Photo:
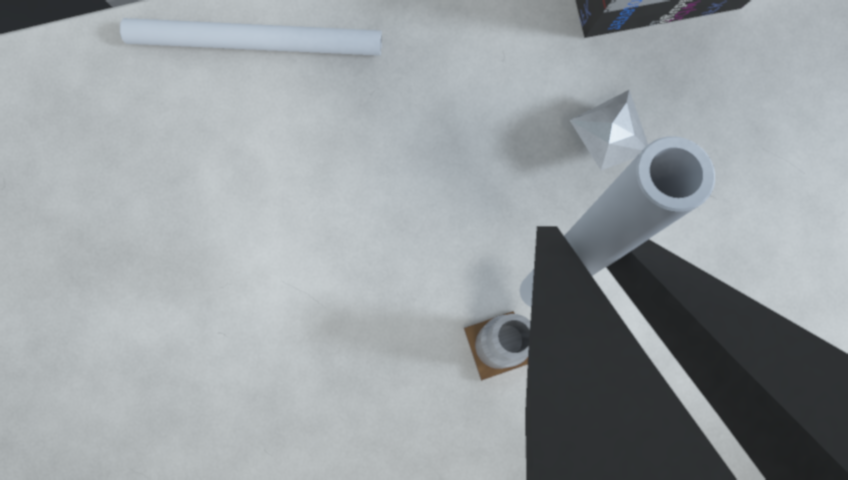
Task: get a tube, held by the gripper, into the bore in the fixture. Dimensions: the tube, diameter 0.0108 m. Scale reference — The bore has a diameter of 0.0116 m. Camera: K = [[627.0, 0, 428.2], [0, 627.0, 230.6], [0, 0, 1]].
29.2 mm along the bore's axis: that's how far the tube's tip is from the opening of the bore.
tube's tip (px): (536, 291)
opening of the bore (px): (514, 336)
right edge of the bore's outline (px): (531, 336)
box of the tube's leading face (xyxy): [519, 274, 554, 308]
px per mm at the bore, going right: 2.8
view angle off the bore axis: 9 deg
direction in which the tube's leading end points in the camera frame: [0.00, 0.24, 0.97]
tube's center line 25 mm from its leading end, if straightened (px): (552, 277)
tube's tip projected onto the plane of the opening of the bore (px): (523, 302)
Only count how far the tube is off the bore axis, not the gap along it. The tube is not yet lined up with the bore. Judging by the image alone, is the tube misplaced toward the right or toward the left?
Toward the right
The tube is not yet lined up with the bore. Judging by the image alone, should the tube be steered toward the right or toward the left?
Toward the left
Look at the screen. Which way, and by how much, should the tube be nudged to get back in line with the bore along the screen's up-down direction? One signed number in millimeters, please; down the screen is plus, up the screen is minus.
+11.8 mm
